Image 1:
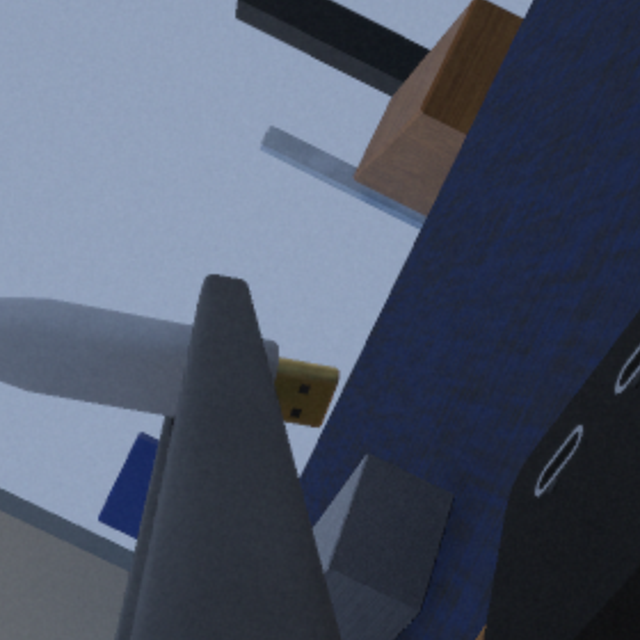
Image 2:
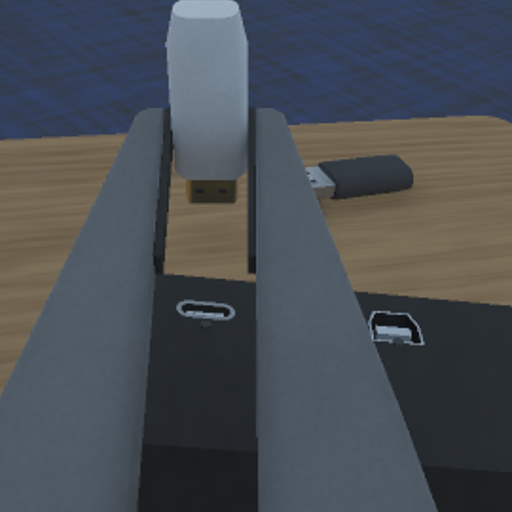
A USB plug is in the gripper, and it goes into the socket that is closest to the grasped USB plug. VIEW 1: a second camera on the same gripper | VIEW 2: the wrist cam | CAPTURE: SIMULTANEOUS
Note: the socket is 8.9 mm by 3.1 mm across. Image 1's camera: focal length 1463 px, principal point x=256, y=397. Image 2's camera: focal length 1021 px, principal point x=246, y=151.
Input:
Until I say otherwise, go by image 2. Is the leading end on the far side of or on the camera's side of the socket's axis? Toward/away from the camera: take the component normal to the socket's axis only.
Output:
camera's side
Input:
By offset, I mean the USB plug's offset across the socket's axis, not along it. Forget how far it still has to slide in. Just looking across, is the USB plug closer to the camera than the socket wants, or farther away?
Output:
closer
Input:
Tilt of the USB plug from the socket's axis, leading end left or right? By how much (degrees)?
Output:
right, 6.5 deg
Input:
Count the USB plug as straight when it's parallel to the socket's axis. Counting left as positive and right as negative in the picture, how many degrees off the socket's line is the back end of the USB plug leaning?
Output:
6.5°
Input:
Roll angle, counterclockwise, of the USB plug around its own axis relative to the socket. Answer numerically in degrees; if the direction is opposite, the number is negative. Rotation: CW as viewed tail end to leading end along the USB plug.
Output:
-0.4
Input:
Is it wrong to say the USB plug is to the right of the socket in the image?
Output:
Yes
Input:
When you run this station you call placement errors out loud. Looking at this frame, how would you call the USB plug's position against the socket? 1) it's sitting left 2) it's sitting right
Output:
1
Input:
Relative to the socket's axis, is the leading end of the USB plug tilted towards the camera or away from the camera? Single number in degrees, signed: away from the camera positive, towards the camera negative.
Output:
15.5
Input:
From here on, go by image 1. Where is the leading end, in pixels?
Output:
x=329, y=398
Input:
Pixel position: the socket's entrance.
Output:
x=558, y=461
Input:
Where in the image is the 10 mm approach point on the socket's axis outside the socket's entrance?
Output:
x=479, y=422
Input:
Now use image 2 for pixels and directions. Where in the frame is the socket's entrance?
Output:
x=205, y=310
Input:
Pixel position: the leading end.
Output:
x=212, y=199
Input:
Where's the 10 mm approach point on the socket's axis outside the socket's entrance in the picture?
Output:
x=212, y=264
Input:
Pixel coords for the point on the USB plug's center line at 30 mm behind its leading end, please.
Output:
x=207, y=53
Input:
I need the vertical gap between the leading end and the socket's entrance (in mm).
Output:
26.5 mm
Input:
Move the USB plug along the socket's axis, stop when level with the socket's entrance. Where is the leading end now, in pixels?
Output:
x=194, y=328
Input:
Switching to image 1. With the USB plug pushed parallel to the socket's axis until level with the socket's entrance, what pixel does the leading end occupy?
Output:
x=545, y=504
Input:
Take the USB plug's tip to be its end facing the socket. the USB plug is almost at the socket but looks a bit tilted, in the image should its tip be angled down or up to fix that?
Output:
its tip should be angled down.
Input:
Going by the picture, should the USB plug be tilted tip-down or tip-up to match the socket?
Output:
tip-down
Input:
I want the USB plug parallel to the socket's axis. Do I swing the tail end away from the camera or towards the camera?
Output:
away
